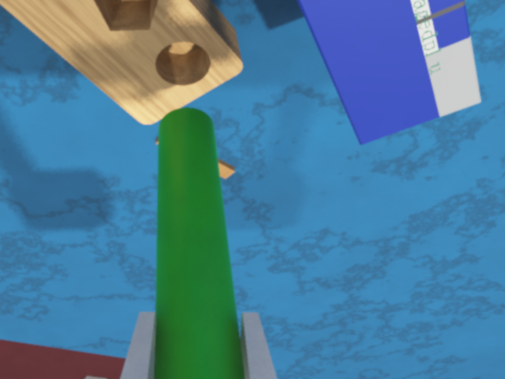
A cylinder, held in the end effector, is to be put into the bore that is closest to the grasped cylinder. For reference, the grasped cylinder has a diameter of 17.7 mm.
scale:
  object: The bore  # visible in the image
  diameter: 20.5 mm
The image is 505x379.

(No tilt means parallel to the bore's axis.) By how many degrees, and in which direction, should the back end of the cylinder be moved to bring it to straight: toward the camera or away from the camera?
3°, away from the camera
